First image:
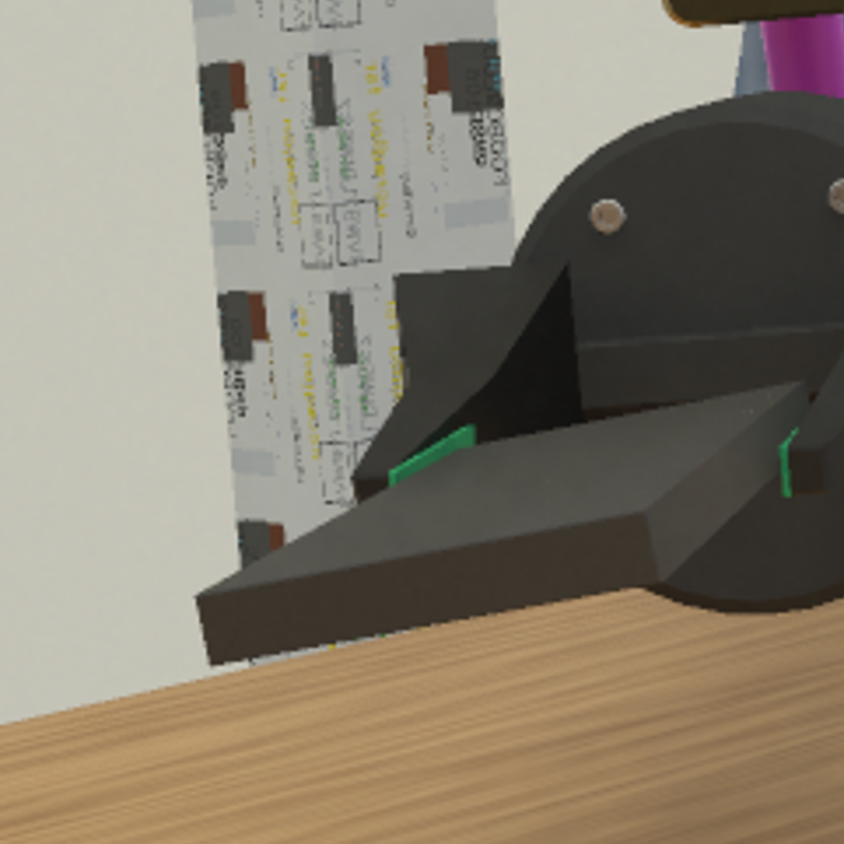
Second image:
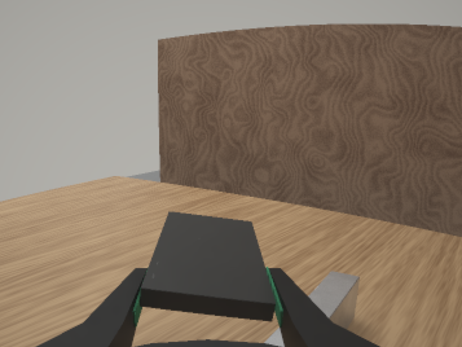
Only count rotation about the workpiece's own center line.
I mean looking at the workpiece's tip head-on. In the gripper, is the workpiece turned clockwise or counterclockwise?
Counterclockwise
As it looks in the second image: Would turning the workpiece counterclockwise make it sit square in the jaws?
Yes
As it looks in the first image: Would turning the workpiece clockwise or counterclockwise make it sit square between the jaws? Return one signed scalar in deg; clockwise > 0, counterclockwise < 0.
7.1
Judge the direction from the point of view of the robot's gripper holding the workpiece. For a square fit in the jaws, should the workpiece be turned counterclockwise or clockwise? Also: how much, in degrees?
7.1 degrees counterclockwise
